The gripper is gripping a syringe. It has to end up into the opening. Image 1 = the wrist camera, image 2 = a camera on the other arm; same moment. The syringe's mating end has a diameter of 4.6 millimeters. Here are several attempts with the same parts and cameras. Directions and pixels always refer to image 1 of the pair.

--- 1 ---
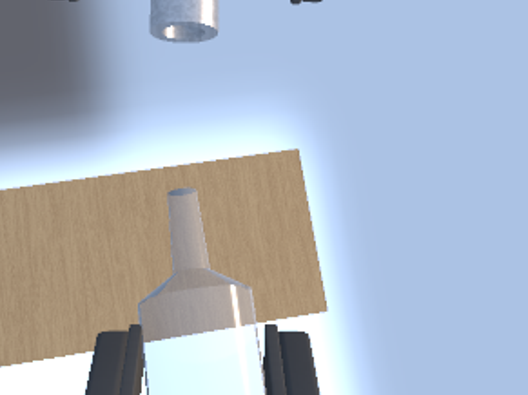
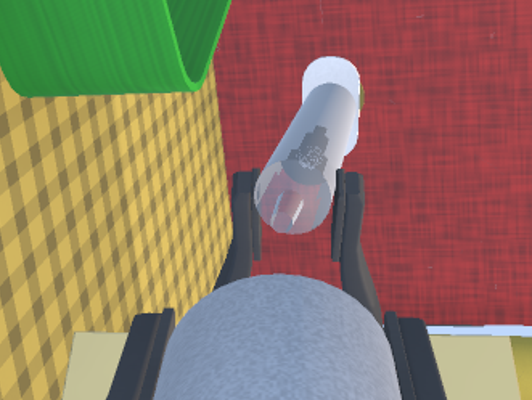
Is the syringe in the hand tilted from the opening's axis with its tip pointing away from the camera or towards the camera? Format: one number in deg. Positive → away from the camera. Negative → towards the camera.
5.7
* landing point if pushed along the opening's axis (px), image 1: (184, 39)
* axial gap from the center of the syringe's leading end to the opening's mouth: 20.3 mm

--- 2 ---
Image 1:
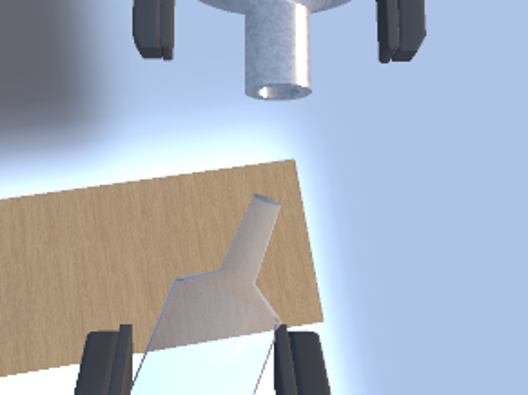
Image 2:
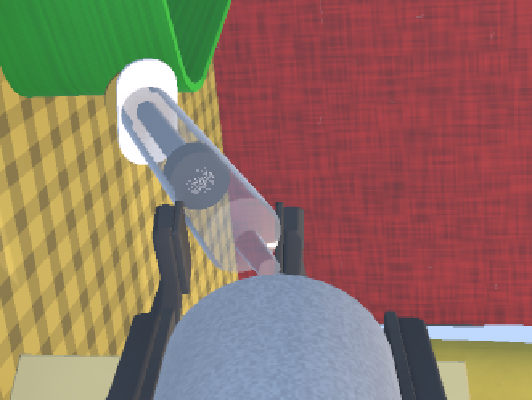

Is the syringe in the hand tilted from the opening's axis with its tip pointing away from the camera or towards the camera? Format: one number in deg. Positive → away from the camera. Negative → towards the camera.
2.8
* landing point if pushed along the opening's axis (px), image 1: (266, 86)
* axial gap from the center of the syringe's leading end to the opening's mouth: 14.7 mm

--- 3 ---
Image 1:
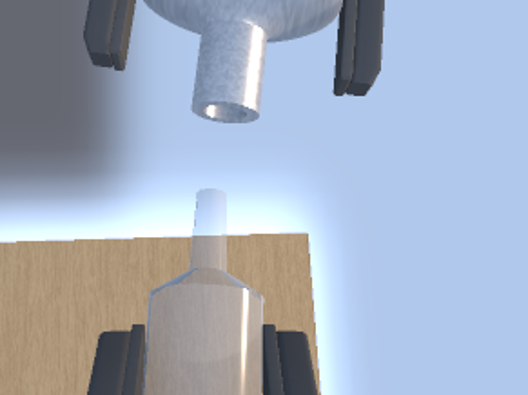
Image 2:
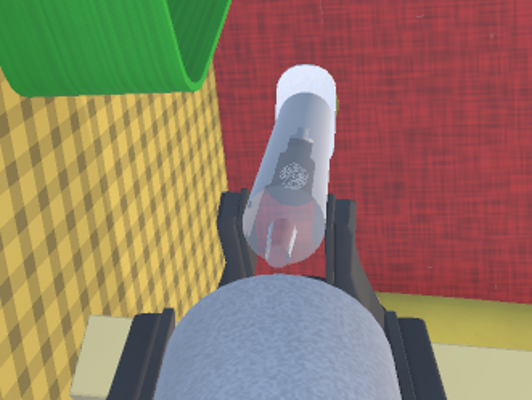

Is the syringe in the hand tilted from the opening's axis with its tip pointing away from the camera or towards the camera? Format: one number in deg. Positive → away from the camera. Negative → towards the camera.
4.9
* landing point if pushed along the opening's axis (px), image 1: (220, 116)
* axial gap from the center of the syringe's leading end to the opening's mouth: 10.3 mm

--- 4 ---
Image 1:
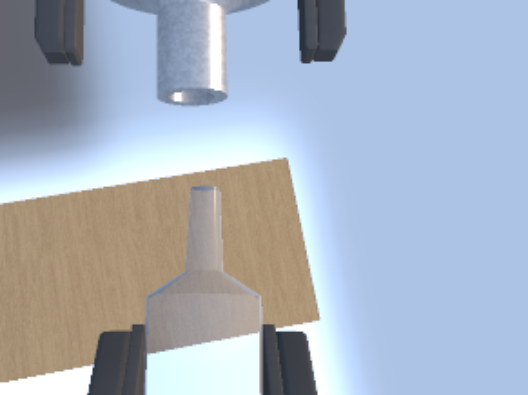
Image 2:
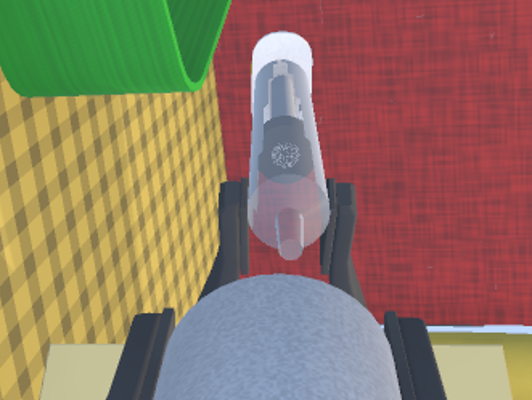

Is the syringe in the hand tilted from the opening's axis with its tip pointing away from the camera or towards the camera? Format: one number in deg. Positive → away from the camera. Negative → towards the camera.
0.0
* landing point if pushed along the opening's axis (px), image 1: (204, 102)
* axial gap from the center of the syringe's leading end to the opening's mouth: 11.1 mm

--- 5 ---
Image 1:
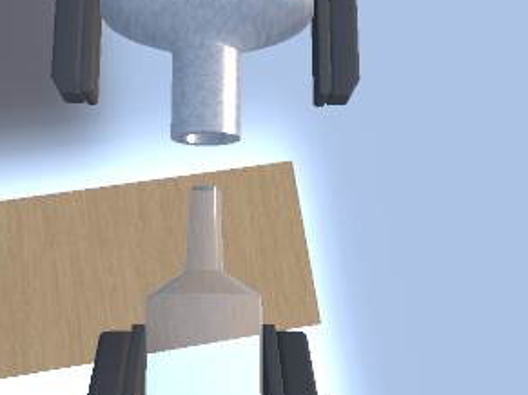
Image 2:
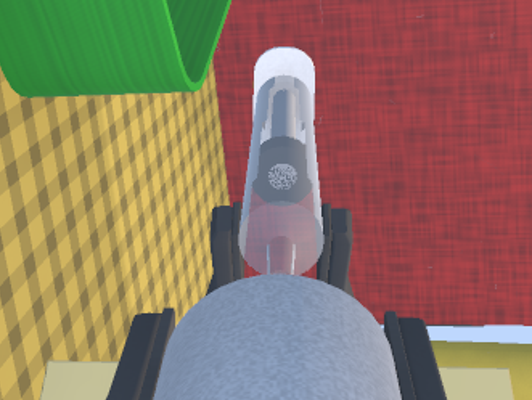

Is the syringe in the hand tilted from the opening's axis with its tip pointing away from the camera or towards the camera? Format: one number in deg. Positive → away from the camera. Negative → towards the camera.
0.0
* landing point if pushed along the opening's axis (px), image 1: (205, 138)
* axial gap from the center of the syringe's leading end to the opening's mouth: 6.3 mm
